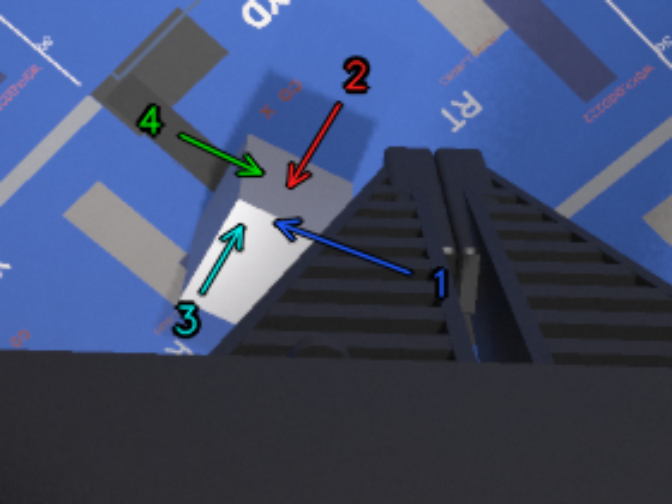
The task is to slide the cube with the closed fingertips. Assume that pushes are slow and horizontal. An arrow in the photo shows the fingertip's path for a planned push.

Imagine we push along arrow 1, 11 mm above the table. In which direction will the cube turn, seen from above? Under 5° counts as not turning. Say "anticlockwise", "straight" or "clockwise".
straight
